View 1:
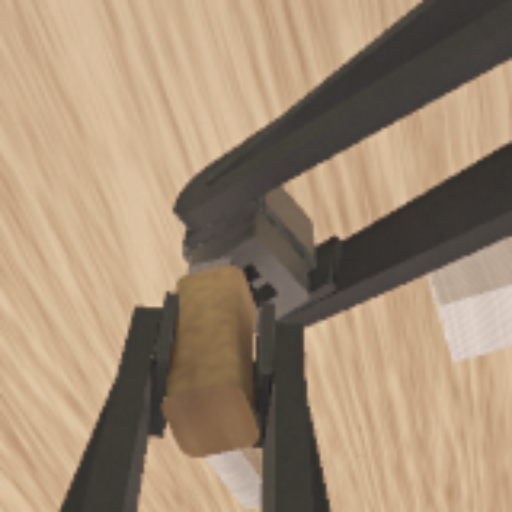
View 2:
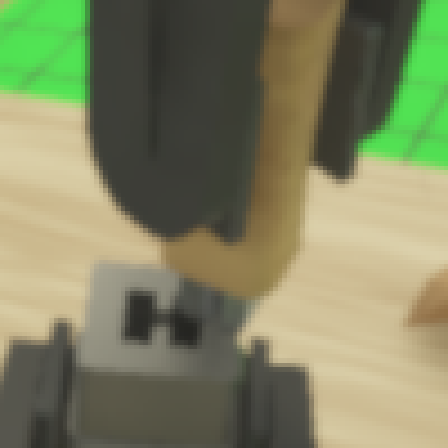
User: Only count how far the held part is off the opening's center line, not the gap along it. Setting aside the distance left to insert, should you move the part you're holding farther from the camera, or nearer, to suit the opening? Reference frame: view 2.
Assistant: Nearer
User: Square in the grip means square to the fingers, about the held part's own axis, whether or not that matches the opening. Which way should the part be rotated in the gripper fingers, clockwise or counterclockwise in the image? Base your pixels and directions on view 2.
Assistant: Clockwise
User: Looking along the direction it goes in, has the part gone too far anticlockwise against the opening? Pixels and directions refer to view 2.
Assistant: No
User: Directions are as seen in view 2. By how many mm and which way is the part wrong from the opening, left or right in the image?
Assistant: 6 mm right
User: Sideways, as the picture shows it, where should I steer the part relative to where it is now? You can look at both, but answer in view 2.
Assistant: Further left
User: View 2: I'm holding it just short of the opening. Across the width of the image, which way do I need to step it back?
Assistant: To the left.
